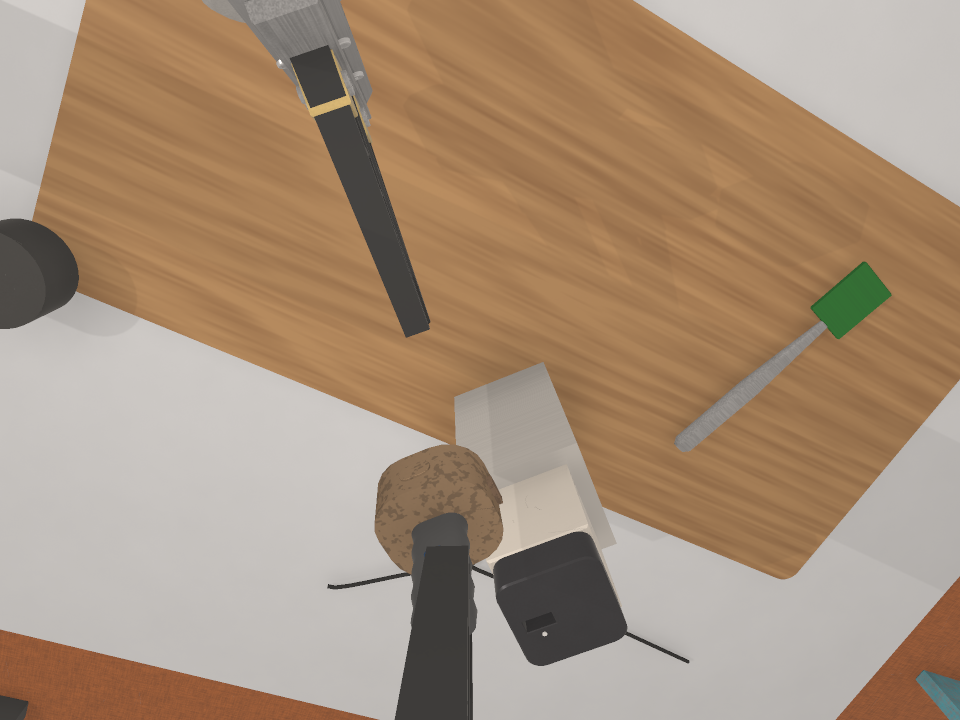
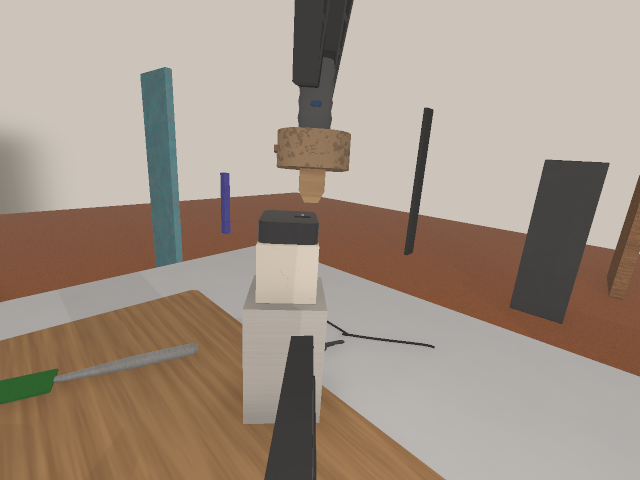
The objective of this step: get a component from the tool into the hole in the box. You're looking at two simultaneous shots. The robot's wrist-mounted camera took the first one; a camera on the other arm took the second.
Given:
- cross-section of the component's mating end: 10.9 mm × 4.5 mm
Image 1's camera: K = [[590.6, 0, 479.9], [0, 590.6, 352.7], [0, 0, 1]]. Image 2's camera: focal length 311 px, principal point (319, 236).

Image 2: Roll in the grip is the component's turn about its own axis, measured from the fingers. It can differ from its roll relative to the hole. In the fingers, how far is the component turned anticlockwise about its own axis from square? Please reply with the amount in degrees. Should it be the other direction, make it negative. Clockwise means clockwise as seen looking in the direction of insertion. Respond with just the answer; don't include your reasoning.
21
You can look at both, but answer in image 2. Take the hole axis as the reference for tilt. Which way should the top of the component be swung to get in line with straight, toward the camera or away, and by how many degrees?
Toward the camera, 6°
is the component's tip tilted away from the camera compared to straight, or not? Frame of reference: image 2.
no
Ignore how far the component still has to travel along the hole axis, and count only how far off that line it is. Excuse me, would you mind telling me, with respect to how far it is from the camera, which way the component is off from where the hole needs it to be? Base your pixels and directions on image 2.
Too near the camera
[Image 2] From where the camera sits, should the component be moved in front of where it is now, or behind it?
behind
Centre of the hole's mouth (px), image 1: (539, 622)
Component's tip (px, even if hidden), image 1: (436, 460)
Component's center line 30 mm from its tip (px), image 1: (440, 534)
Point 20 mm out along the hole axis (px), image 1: (547, 666)
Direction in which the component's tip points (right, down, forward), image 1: [-0.10, -0.45, 0.89]
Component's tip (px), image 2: (310, 202)
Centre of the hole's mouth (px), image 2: (302, 216)
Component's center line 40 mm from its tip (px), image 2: (315, 105)
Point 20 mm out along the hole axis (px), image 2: (303, 190)
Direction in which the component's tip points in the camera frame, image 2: [-0.05, 0.99, 0.16]
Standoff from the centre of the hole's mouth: 27 mm
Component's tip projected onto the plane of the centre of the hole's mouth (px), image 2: (307, 261)
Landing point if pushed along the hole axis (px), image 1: (437, 417)
